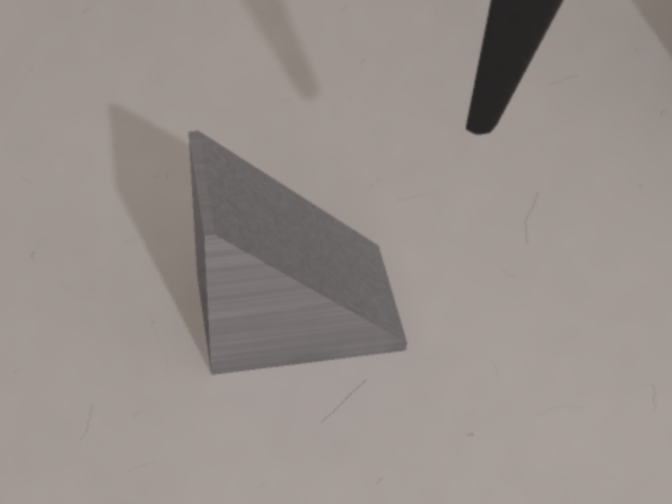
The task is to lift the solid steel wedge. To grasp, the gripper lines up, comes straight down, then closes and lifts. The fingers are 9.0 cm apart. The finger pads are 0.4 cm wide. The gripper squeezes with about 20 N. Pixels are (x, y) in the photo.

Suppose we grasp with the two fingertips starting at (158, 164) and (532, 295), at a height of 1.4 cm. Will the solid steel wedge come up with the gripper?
No.
